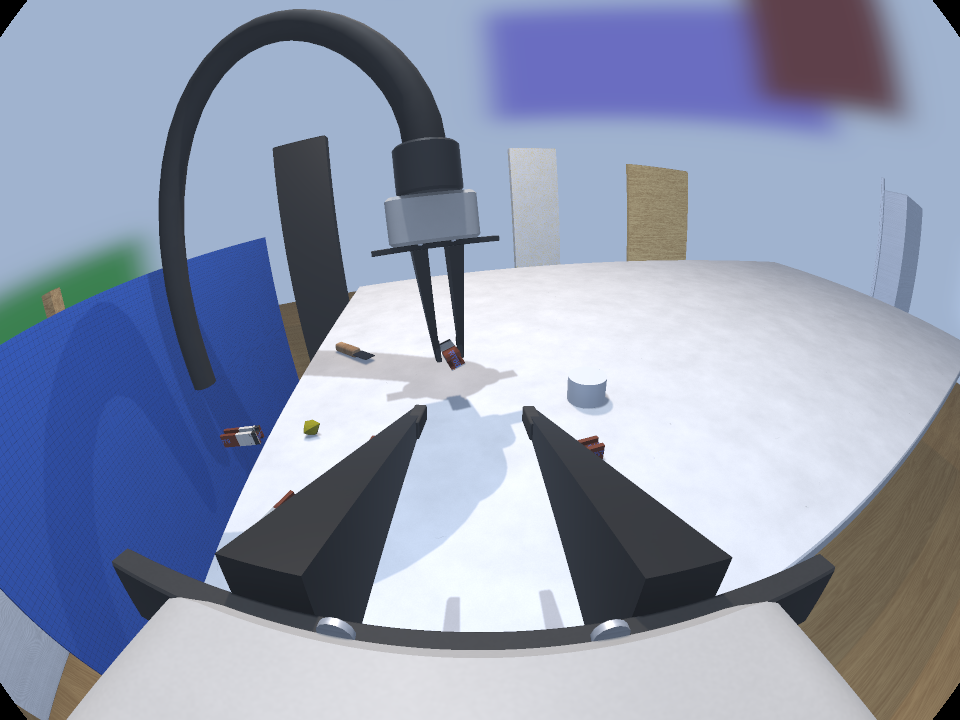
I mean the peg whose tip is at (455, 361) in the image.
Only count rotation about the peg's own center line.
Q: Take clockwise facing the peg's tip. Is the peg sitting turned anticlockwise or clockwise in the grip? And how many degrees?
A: 18° anticlockwise
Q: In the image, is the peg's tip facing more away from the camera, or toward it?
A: toward
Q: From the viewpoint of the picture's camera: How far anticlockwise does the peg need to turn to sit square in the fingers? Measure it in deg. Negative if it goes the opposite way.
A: -18
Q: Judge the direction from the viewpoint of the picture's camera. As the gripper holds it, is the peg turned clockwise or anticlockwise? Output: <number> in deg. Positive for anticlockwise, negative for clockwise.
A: 18
